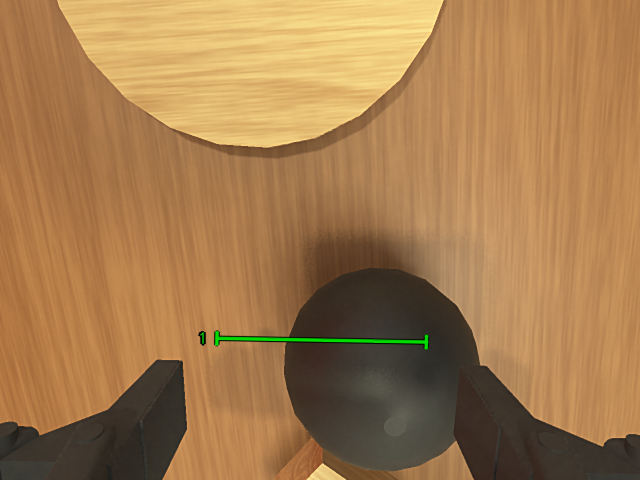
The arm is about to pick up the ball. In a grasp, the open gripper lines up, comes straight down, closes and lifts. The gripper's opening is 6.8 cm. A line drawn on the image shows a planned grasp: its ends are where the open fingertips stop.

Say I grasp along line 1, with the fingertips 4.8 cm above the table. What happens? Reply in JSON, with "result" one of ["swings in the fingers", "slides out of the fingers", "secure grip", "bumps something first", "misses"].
{"result": "bumps something first"}
